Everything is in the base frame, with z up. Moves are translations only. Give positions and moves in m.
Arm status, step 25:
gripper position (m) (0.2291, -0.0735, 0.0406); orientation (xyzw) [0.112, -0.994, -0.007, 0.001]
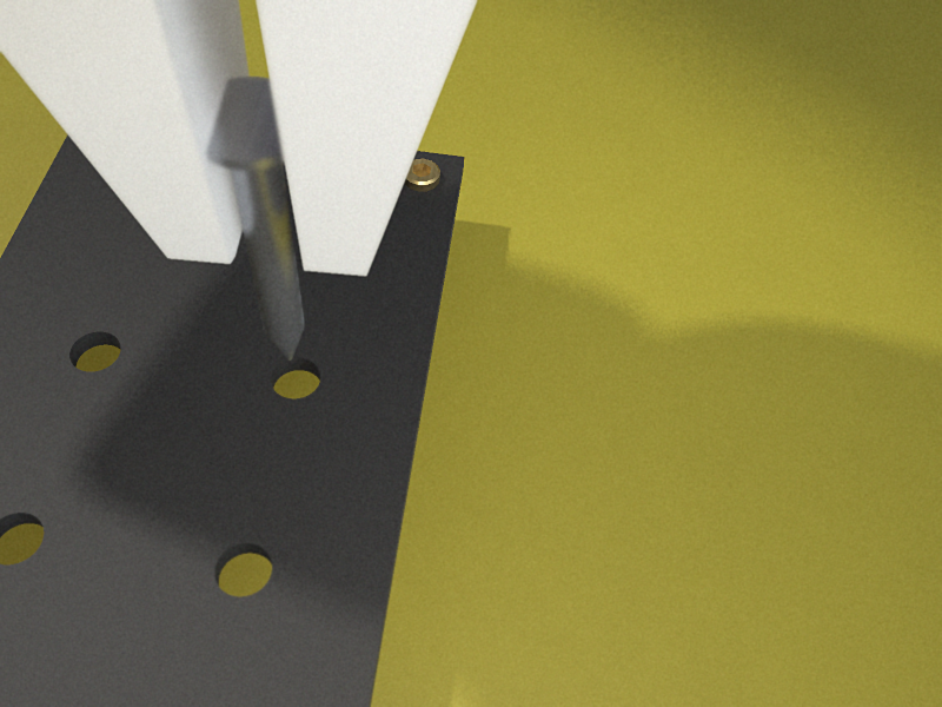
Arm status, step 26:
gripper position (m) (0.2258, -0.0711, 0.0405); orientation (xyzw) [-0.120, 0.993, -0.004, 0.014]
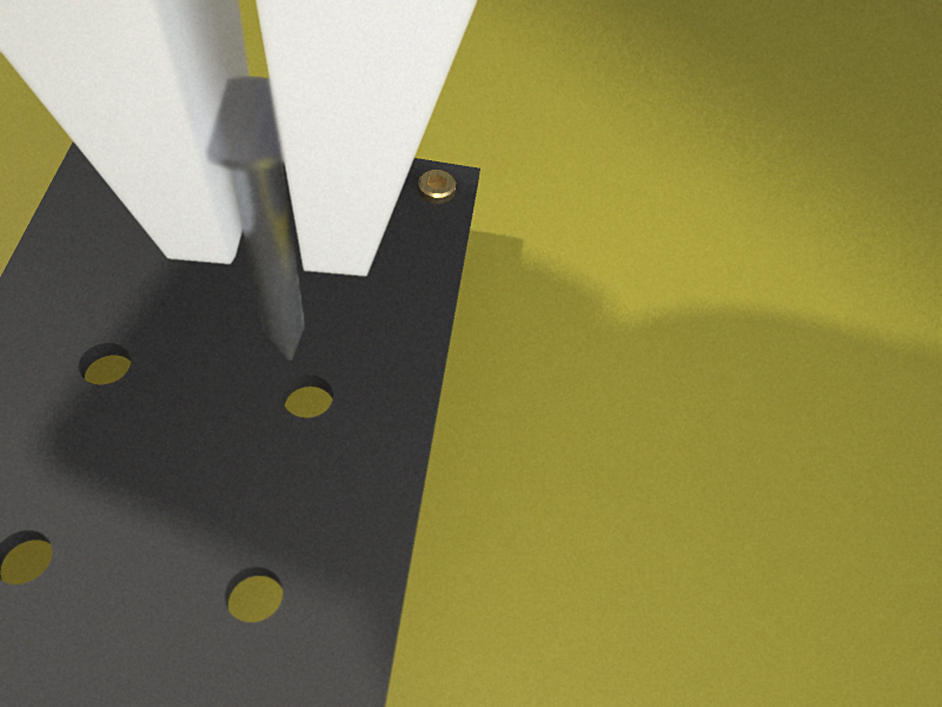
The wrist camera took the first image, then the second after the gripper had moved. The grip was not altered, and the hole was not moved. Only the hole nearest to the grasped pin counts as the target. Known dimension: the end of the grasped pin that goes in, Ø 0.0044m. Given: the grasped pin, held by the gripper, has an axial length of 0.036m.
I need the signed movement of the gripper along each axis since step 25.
(-0.0033, 0.0024, -0.0001)

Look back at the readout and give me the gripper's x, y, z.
(0.2258, -0.0711, 0.0405)

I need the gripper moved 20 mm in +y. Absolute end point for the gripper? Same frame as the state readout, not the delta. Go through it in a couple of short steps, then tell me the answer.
Now at (0.2258, -0.0711, 0.0405)
Move by (0.0000, 0.0200, 0.0000)
x: 0.2258 + 0.0000 = 0.2258
y: -0.0711 + 0.0200 = -0.0511
z: 0.0405 + 0.0000 = 0.0405
Final answer: (0.2258, -0.0511, 0.0405)
